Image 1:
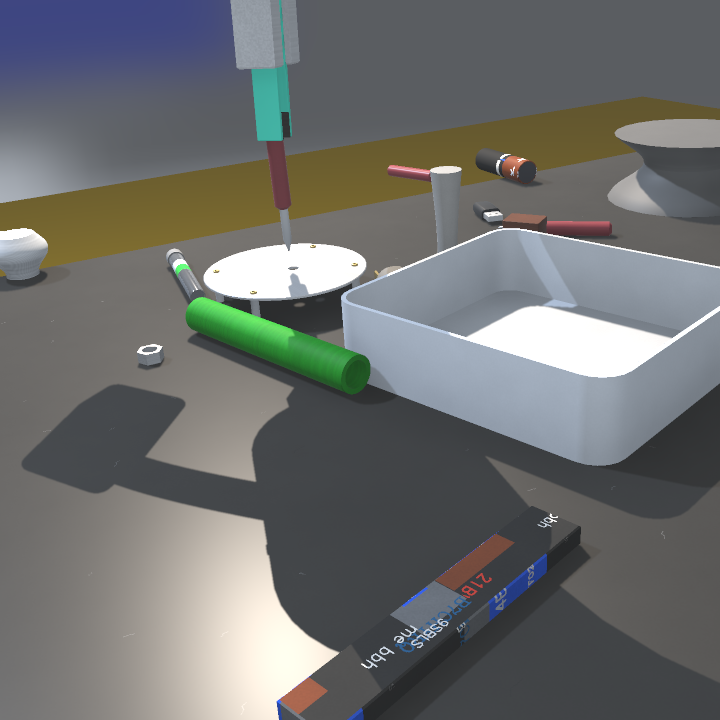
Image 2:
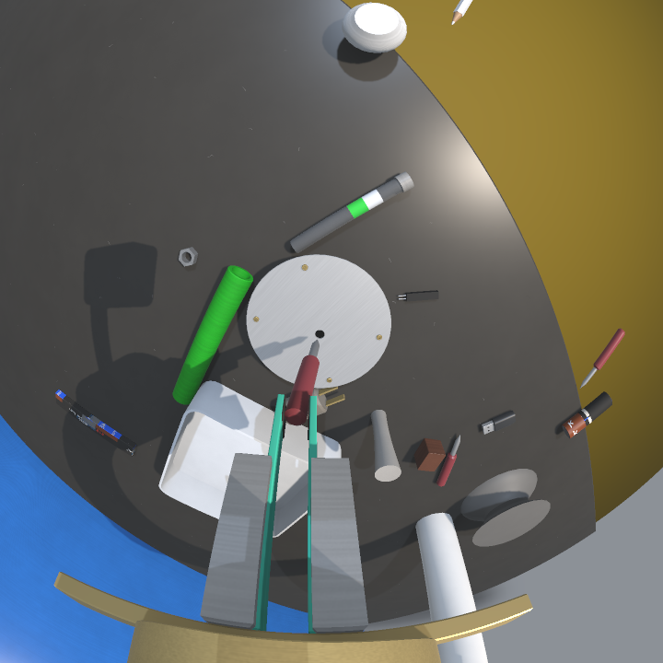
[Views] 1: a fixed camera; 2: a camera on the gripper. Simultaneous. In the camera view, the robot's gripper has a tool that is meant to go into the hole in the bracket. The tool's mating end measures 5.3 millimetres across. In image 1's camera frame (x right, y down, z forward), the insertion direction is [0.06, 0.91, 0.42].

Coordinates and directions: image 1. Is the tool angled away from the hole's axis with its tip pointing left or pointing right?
right
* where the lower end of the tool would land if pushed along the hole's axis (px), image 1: (290, 268)
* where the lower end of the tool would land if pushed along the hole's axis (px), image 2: (318, 332)
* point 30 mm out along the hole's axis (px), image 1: (288, 222)
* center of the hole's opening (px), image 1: (293, 268)
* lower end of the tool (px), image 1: (289, 251)
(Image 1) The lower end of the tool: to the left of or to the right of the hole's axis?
left
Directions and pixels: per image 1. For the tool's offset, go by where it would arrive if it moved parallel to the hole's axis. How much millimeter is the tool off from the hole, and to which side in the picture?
2 mm to the left
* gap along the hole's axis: 12 mm
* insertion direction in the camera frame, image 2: [-0.01, -0.41, 0.91]
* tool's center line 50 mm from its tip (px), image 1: (279, 174)
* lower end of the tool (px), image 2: (317, 340)
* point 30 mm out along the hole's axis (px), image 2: (317, 355)
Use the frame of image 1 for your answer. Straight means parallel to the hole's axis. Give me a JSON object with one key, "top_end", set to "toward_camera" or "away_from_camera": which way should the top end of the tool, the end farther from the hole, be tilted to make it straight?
{"top_end": "away_from_camera"}
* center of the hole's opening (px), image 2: (319, 334)
